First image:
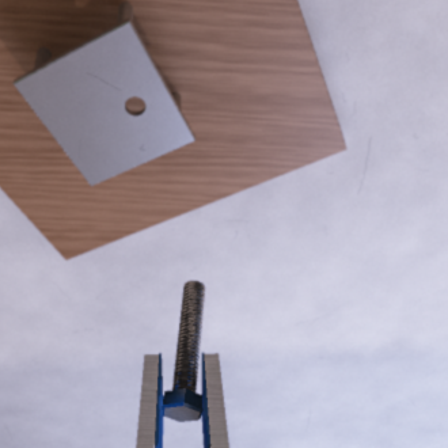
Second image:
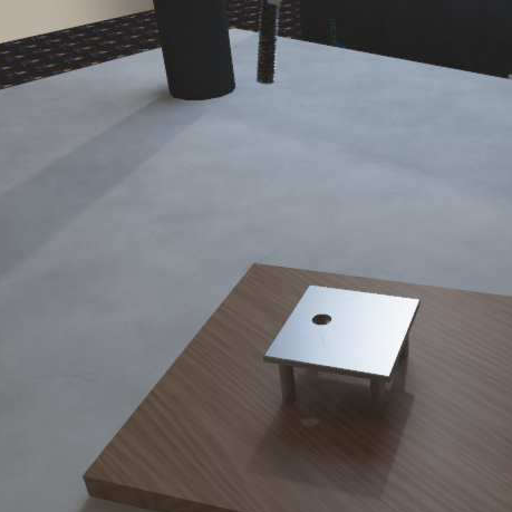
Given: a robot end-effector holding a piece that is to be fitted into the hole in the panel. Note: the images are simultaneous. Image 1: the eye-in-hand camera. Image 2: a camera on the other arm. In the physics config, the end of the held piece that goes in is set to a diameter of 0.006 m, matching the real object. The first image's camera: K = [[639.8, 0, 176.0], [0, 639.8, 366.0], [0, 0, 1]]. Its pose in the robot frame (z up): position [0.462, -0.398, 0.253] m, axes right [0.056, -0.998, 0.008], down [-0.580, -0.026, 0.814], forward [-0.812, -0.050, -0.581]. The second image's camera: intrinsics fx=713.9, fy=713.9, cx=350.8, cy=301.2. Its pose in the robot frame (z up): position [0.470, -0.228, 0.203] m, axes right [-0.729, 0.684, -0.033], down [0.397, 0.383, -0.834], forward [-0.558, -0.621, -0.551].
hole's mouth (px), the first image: [135, 106]
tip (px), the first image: [194, 286]
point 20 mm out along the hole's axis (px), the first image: [133, 142]
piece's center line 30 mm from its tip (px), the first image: [184, 388]
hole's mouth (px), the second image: [321, 319]
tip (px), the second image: [265, 81]
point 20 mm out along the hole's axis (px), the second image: [318, 272]
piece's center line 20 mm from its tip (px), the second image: [269, 14]
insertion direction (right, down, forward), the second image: [0.03, 0.83, 0.55]
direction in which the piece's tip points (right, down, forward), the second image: [-0.13, 0.84, 0.53]
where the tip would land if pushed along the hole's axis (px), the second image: [286, 302]
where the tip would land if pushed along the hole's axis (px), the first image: [188, 104]
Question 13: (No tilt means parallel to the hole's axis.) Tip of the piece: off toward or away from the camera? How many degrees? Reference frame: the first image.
Toward, 7.2°
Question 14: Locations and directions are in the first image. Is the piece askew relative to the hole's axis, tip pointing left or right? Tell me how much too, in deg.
right, 5.8°
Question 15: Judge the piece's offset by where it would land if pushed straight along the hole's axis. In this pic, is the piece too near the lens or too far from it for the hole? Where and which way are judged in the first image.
Too near
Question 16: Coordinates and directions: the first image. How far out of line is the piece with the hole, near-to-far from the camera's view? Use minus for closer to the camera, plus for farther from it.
-1.3 mm
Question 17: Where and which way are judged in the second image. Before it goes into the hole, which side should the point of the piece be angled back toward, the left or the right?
It should be angled back toward the right.
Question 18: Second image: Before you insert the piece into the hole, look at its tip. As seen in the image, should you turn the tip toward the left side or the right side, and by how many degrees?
The right side, 9.3 degrees
